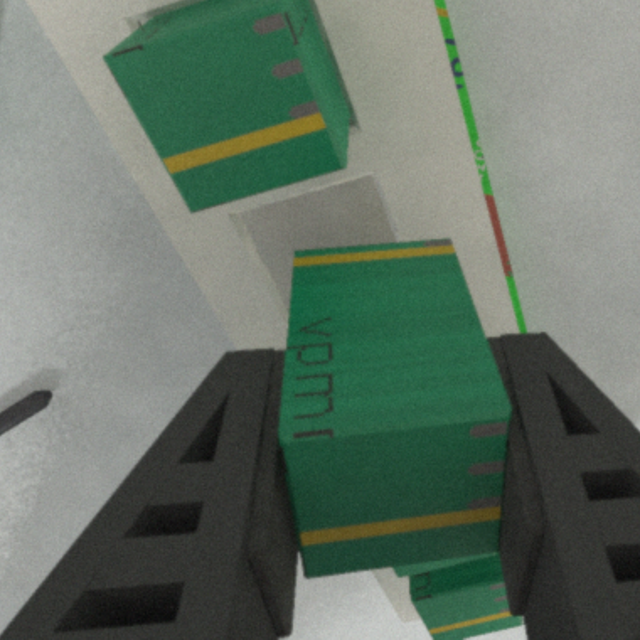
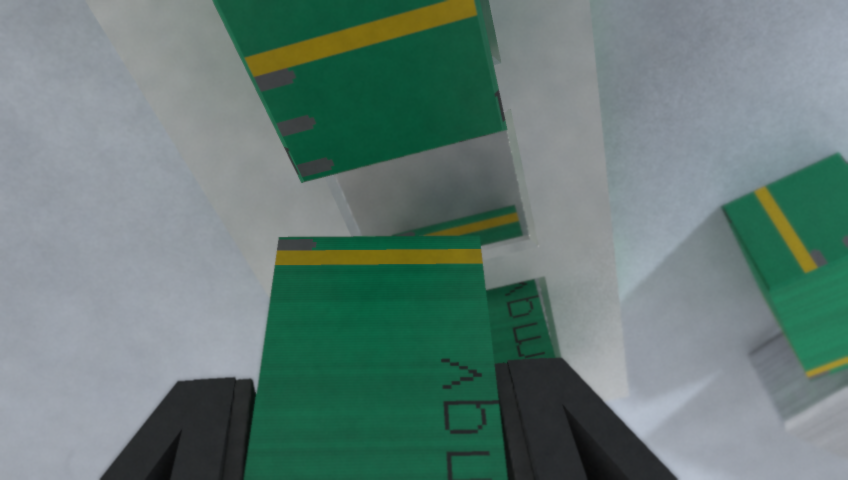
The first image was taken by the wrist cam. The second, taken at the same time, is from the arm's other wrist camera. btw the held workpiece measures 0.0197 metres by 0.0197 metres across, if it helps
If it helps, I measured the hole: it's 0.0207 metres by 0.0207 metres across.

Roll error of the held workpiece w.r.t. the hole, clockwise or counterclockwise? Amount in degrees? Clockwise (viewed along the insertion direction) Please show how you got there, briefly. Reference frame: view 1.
Across its tip, its midline runs from x=306, y=312 to x=446, y=299
Matched to the hole, that would run from x=310, y=326 to x=443, y=284
So it's rolled about 15° clockwise
Answer: Clockwise, 15°
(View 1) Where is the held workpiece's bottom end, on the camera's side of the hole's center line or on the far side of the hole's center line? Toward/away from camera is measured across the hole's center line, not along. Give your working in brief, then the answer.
View 1: tip at x=377, y=305, hole at x=328, y=253
View 2: tip at x=381, y=295, hole at x=435, y=206
Let g be the gap along the axis, d the offset away from view 1's camera, and s the offset to the right in view 1
s ≈ 7.2 mm
In view 1 it looks 6.4 mm out along the axis: 0.56 g + 0.83 d - 0.06 s = 6.4
In view 2 it looks 8.7 mm out along the axis: 0.67 g - 0.72 d - 0.17 s = 8.7
Solving: g = 13.7 mm, d = -1.0 mm
Answer: Camera's side
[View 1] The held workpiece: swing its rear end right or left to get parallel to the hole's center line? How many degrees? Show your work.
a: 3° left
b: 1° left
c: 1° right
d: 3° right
Tip at x=377, y=305
30 mm back along its center line: x=400, y=497
If it were straight, that would be at x=382, y=507
The difference has a component of 17.2 px right
At about 10.79 px/mm, that's 17.2 / 10.79 = 1.6 mm
Its rear end leans asin(1.6 / 30) = 3° that way, so its tip points left
Answer: a
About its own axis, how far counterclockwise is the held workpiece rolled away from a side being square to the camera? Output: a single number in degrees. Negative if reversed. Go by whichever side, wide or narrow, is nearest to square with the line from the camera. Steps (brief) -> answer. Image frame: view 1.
Across its tip, its midline runs from x=306, y=312 to x=446, y=299
Square to the camera, that would run from x=306, y=314 to x=446, y=296
So it's rolled about 3° clockwise
Answer: -3
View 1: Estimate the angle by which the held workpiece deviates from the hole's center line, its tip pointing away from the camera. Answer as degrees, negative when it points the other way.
3
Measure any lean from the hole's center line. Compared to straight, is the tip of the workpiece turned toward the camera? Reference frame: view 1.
No
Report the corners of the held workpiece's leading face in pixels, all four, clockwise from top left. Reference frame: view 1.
x=298, y=251, x=446, y=239, x=445, y=352, x=313, y=366
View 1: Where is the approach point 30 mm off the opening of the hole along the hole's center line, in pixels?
x=314, y=403
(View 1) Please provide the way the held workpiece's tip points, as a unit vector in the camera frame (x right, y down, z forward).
[-0.14, -0.48, 0.86]
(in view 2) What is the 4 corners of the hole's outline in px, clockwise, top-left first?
x=326, y=163, x=504, y=117, x=531, y=243, x=378, y=280
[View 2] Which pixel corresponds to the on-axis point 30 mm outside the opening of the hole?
x=467, y=421
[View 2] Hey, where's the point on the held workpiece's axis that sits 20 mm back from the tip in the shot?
x=379, y=469
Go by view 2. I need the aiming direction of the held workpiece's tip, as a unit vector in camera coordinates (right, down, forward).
[-0.02, -0.72, 0.69]
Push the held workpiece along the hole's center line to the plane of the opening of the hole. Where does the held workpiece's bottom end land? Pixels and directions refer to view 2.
x=376, y=211
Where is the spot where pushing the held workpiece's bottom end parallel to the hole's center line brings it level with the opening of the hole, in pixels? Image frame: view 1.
x=375, y=249
